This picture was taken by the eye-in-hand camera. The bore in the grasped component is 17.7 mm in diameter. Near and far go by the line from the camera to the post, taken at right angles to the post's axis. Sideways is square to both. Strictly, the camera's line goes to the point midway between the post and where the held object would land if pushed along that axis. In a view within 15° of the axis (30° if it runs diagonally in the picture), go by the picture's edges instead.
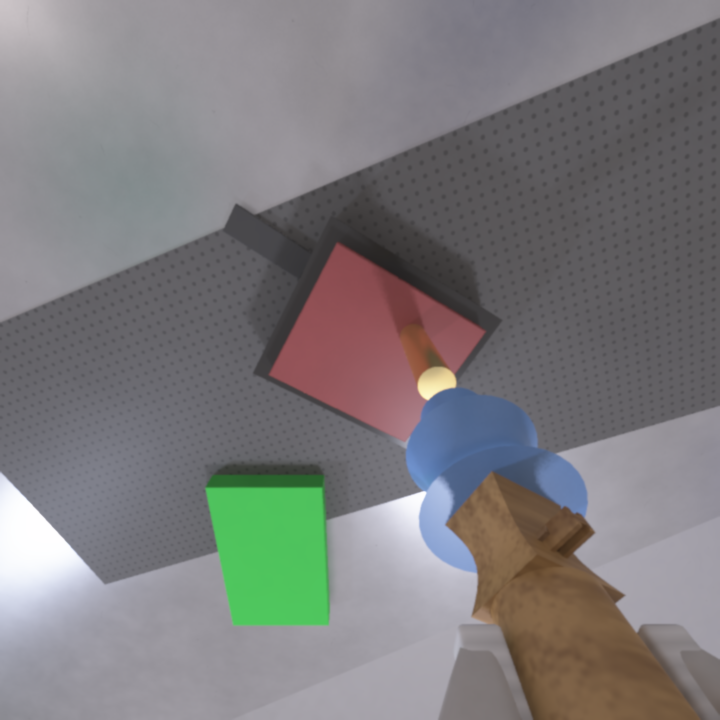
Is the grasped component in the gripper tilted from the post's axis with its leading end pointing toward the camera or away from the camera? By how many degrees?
0°
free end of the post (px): (436, 384)
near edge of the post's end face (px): (429, 368)
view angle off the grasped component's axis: 34°
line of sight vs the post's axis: 28°
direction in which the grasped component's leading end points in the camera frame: [0.00, -0.36, 0.93]
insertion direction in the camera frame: [0.00, -0.36, 0.93]
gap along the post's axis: 0.0269 m
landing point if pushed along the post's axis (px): (436, 384)
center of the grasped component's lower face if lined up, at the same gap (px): (453, 416)
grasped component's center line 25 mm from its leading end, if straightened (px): (475, 460)
